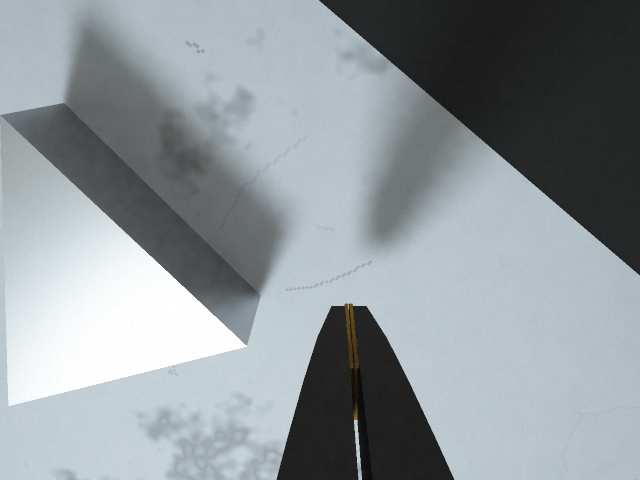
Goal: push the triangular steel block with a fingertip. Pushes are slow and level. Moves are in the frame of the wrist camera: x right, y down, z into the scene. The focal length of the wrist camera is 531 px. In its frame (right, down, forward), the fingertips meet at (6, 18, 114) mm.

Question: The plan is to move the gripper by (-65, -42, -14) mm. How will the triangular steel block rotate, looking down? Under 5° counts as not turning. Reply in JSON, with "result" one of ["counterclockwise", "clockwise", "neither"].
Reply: {"result": "counterclockwise"}
